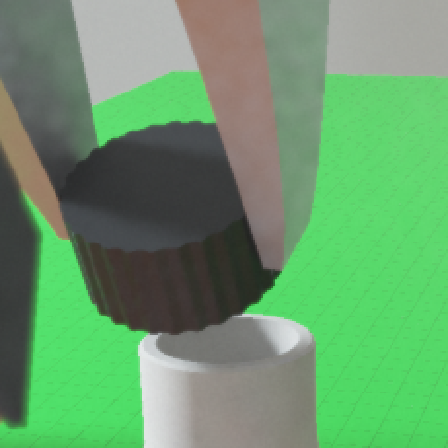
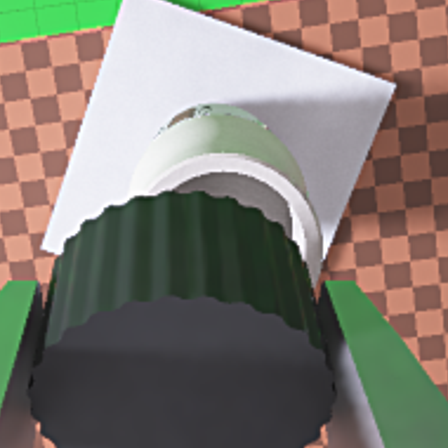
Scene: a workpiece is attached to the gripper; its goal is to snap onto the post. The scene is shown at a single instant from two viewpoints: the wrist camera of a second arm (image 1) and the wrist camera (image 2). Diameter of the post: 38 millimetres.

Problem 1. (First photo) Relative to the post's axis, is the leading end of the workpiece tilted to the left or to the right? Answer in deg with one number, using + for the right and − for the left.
9
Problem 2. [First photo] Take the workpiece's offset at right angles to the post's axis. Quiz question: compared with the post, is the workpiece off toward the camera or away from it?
Away from it
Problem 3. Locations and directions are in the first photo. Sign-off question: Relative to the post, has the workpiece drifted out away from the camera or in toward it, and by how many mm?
Out away from the camera, 1 mm
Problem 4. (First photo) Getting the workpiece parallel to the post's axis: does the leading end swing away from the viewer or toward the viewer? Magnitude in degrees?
24° toward
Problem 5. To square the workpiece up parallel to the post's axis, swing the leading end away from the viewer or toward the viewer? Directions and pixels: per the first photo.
toward
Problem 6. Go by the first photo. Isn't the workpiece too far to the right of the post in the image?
No
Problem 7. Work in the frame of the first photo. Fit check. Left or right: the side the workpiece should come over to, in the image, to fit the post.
Right
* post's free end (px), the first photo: (227, 339)
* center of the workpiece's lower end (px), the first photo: (185, 265)
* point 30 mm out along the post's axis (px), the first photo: (221, 204)
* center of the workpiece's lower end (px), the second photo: (179, 294)
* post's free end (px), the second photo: (222, 252)
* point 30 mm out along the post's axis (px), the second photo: (229, 307)
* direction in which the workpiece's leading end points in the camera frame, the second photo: [0.00, -0.58, 0.81]
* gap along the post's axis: 17 mm
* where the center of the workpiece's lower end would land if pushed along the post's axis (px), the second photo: (182, 265)
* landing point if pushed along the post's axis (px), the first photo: (189, 339)
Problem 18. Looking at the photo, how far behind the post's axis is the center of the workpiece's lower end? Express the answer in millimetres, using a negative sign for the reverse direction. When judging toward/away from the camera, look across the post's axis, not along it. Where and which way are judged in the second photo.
3
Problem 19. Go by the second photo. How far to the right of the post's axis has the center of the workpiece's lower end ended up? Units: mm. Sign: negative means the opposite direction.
-8
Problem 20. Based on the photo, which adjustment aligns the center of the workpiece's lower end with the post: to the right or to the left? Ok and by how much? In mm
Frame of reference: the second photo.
8 mm right
